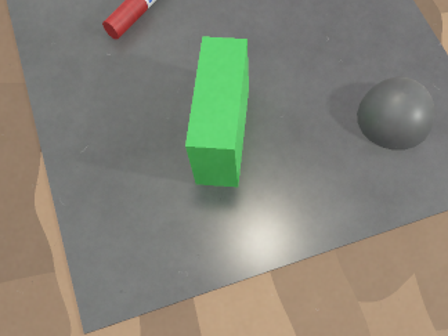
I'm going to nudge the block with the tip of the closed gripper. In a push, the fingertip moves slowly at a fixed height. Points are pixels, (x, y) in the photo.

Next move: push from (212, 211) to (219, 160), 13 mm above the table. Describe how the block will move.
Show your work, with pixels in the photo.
In the photo, it goes mostly up.
The center of mass is at (220, 113). Projected to the push's height, it's at (222, 123).
The push's line passes through the center of mass.
Pushing up, through the center of mass, slides it with almost no turn.
Answer: It slides along with almost no turn.
